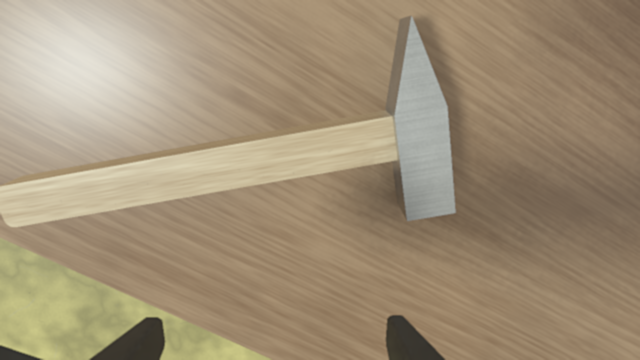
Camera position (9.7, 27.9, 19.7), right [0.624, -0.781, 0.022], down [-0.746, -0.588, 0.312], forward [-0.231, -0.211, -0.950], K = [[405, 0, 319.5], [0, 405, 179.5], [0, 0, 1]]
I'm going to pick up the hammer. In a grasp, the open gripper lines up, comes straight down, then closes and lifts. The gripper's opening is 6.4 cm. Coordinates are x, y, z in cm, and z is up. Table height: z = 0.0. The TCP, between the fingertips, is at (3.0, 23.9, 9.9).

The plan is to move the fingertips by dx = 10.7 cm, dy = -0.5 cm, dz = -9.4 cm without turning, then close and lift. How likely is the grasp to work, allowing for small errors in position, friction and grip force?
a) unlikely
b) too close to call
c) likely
b

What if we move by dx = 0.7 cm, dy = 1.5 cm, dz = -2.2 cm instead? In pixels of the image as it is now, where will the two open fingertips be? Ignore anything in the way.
(160, 247) and (355, 247)

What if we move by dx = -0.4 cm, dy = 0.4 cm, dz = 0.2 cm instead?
(140, 338) and (367, 336)

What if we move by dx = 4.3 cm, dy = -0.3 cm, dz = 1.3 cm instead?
(255, 253) and (527, 252)
